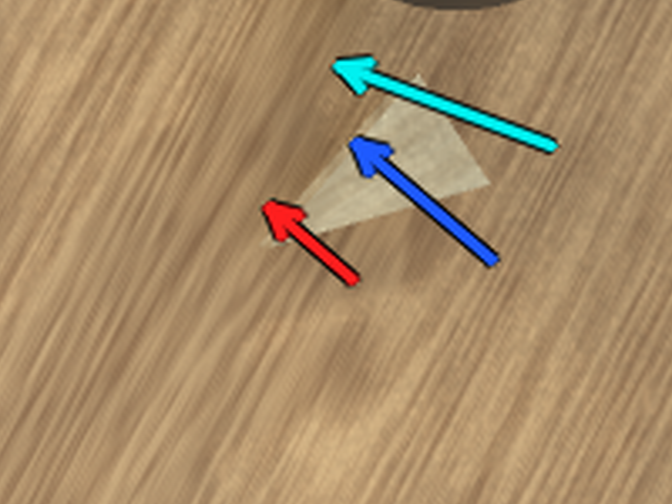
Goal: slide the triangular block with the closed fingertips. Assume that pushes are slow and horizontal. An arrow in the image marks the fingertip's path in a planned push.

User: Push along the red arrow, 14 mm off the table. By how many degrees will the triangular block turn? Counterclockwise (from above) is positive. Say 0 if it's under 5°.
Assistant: -30
